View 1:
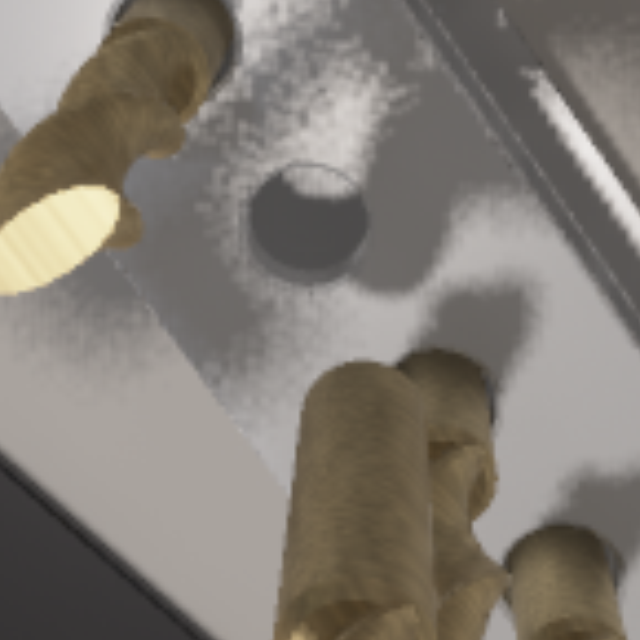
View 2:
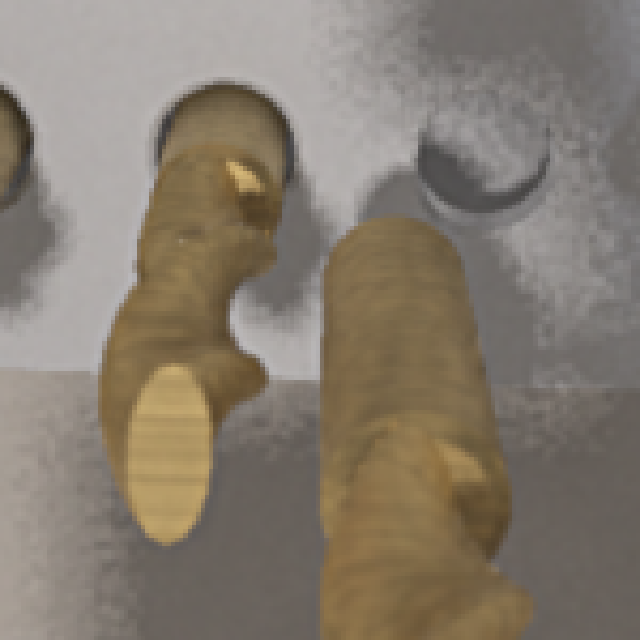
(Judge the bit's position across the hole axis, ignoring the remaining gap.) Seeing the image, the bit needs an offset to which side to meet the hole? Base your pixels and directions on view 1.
The left
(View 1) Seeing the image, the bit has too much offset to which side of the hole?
The right
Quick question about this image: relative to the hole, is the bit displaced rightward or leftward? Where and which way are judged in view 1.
It's displaced rightward.
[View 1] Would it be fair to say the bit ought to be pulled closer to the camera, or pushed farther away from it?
pulled
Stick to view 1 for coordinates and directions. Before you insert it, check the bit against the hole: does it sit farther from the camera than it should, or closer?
Farther
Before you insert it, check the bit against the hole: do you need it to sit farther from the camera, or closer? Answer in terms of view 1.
Closer
